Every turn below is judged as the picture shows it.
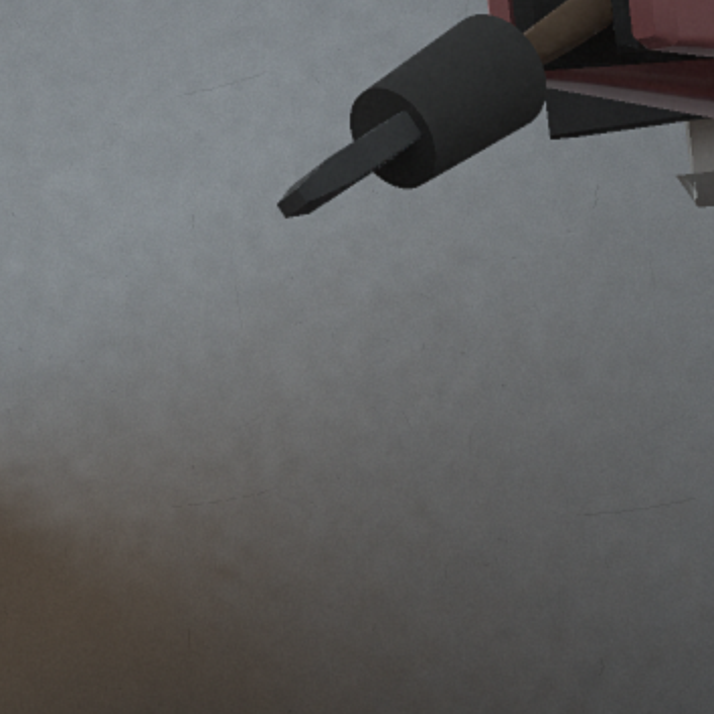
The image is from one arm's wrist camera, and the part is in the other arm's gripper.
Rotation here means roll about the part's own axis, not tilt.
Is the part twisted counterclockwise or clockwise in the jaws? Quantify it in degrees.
Counterclockwise, 17 deg
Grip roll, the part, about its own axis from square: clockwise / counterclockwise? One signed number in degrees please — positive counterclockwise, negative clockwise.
17
